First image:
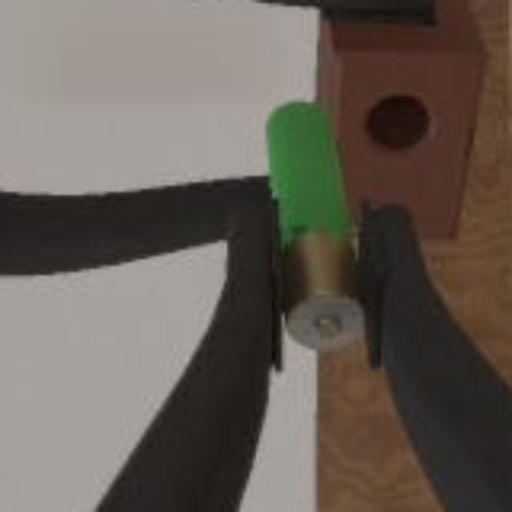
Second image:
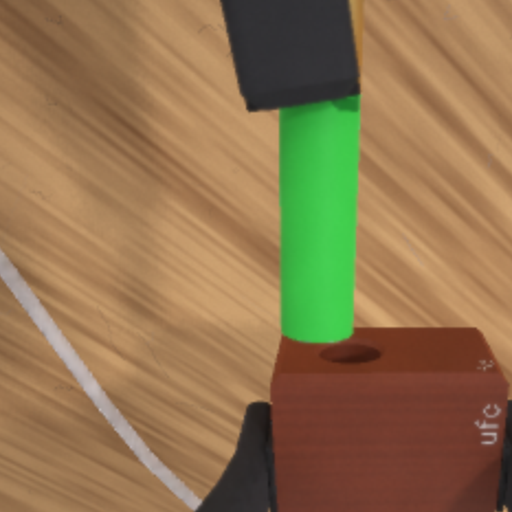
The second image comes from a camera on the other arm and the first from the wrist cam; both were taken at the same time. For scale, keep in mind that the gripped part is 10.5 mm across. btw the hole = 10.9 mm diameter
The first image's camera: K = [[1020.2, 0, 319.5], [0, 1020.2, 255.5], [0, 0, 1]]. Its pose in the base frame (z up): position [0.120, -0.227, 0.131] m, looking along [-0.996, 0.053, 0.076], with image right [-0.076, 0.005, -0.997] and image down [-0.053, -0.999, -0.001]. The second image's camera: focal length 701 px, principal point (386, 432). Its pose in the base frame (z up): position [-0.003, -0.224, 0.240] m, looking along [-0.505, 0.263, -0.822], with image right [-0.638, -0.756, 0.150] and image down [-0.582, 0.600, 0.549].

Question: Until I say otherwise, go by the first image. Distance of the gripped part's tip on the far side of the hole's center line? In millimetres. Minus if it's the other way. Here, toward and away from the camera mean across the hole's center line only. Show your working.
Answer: The first image: tip at (298, 127), hole at (399, 126)
The second image: tip at (316, 333), hole at (350, 349)
Let g be the gap along the axis, d the offset away from the first image's camera, and s the offset to the right in the first image
s ≈ -16.4 mm
In the first image it looks -3.0 mm out along the axis: 0.53 g + 0.84 d + 0.07 s = -3.0
In the second image it looks 2.4 mm out along the axis: 0.93 g + 0.06 d + 0.35 s = 2.4
Solving: g = 9.3 mm, d = -8.1 mm
Answer: -8.1
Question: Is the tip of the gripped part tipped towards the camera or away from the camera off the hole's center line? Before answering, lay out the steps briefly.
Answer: If it were straight, the gripped part would be seen about 32° from end-on
It's seen about 34° from end-on
Its rear end leans 34 - 32 = 2° away from the camera, so its tip points towards the camera
Answer: towards
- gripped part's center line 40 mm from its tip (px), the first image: (323, 301)
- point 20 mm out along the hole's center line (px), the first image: (412, 194)
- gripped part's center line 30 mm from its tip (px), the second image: (319, 108)
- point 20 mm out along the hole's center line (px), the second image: (349, 233)
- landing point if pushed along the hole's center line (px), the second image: (318, 391)
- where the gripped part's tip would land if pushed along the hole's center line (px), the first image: (296, 98)
